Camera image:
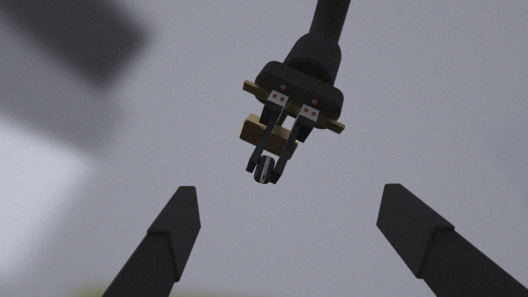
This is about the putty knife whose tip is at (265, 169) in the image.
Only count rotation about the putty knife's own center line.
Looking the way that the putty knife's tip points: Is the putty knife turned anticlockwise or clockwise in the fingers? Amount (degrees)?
9° clockwise

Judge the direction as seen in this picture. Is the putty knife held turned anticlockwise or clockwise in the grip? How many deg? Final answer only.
9° anticlockwise

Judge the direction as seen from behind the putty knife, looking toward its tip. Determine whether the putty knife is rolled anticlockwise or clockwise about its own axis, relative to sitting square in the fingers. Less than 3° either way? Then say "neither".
clockwise

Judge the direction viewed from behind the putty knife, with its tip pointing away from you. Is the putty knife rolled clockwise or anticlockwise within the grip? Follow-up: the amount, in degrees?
9° clockwise
